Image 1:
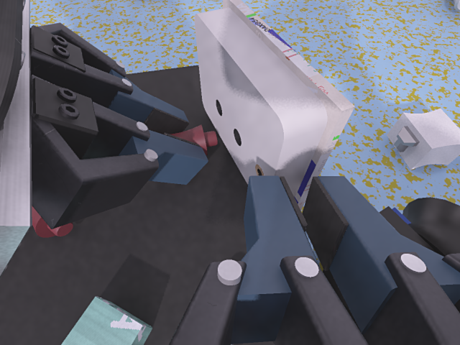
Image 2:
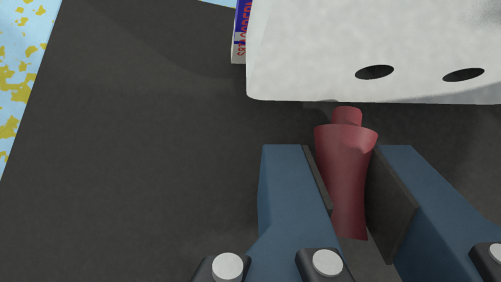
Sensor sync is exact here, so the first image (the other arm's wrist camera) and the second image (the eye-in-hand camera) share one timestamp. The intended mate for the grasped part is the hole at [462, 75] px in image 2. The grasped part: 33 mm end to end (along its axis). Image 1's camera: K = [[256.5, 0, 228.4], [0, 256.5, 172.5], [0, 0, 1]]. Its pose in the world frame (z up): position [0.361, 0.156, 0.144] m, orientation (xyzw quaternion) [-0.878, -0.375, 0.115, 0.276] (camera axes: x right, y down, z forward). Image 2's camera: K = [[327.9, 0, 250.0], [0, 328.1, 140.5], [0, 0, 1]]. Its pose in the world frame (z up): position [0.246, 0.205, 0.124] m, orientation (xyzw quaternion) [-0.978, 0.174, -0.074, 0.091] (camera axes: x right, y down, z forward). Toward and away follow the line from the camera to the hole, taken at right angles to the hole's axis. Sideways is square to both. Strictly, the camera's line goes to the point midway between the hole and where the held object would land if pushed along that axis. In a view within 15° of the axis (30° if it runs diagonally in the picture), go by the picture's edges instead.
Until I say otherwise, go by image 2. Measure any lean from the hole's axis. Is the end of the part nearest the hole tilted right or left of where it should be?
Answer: right

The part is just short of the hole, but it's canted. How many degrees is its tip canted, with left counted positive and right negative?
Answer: -10°

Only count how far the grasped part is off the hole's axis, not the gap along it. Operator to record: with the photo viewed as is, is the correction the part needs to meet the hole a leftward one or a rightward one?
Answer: Rightward

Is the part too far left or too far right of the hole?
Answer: left

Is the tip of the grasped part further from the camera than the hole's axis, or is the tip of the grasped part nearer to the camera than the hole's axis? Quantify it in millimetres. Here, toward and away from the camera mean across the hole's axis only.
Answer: Further, 5.2 mm
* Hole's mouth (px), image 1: x=237, y=137
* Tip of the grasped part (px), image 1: x=216, y=137
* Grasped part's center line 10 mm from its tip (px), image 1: x=197, y=141
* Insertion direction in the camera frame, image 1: [0.91, -0.33, 0.24]
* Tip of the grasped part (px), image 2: x=347, y=110
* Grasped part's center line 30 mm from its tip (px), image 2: x=334, y=222
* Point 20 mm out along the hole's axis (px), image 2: x=476, y=163
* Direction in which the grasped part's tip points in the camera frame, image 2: [0.17, -0.97, 0.19]
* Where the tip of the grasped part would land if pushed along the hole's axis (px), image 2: x=346, y=100
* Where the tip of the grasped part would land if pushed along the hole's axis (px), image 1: x=221, y=136

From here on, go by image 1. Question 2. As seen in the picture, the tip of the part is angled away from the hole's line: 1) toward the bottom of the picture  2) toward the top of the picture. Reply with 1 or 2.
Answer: 1

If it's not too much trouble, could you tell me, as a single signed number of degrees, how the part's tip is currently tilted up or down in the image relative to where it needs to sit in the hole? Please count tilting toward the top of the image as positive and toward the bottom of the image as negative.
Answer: -7°
